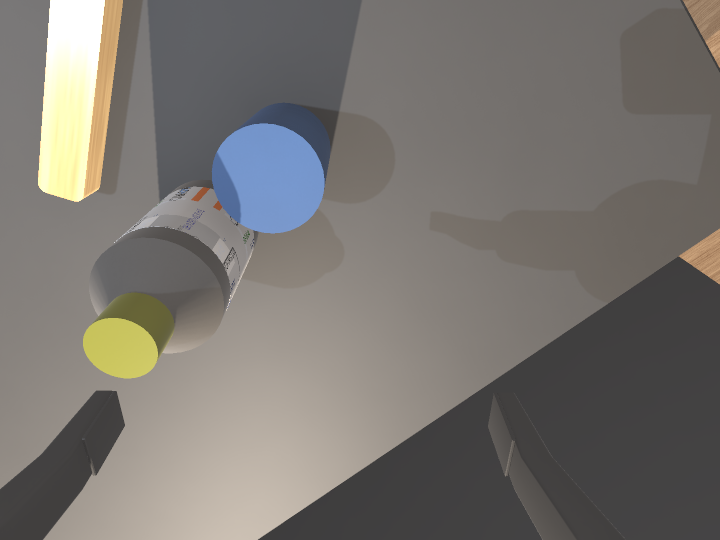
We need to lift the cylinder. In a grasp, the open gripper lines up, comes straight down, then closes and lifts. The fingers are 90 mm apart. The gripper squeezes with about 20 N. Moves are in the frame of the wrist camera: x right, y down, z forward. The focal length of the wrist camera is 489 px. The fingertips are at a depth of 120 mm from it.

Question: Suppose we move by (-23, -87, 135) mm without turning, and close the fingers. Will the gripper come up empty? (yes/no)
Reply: no

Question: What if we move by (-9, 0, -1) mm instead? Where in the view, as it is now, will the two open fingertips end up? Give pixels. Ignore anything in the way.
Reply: (83, 409) and (455, 410)

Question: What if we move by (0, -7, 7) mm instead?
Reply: (134, 372) and (483, 374)

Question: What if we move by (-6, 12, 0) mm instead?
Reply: (95, 458) and (465, 459)

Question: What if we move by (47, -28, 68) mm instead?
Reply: (332, 283) and (566, 285)
